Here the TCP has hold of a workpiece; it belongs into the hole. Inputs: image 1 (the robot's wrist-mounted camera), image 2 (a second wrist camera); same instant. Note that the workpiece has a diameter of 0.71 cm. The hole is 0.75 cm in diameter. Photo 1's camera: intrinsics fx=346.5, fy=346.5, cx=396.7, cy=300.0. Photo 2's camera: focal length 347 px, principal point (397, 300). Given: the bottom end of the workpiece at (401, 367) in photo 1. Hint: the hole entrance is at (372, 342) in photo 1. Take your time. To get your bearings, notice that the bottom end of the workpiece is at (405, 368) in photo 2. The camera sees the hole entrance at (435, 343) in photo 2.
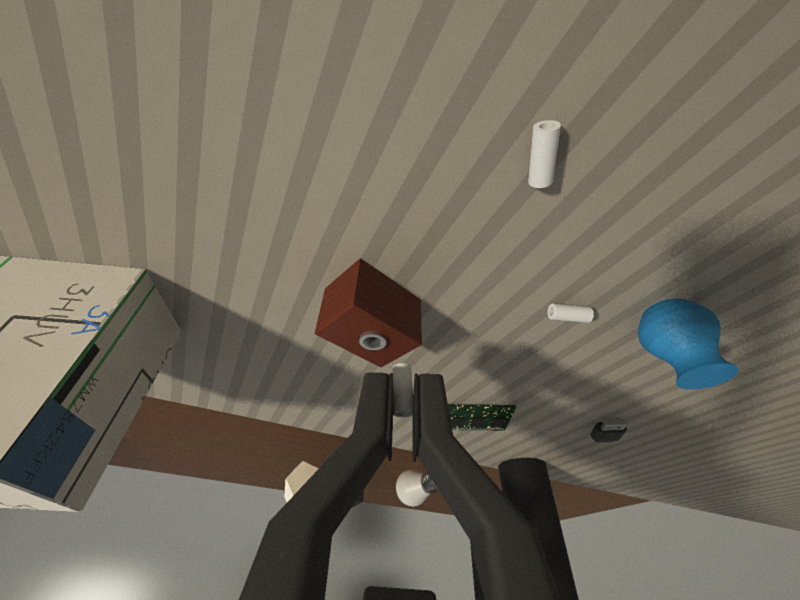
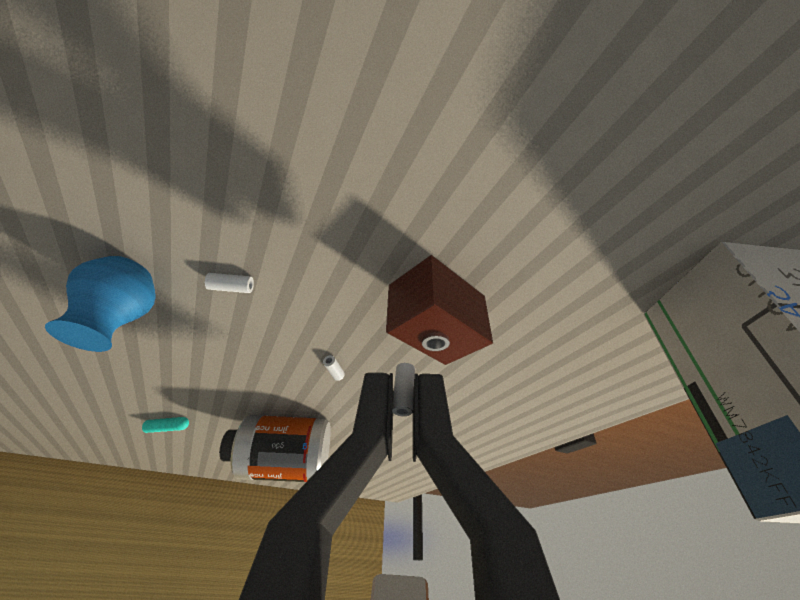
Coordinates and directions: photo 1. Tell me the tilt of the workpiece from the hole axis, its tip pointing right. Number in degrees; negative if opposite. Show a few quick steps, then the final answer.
Tip at (401, 367)
10 mm back along its center line: (402, 393)
If it were straight, that would be at (401, 392)
The difference has a component of 1.7 px right
At about 2.84 px/mm, that's 1.7 / 2.84 = 0.6 mm
Its rear end leans asin(0.6 / 10) = 3° that way, so its tip points left
Final answer: -3
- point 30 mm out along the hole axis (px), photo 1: (366, 416)
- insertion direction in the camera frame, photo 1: [0.03, -0.74, 0.67]
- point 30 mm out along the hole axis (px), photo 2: (439, 419)
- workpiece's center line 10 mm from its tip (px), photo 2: (403, 392)
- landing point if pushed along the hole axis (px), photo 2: (406, 343)
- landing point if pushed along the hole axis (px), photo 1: (402, 343)

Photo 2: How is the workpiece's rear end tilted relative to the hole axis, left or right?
left
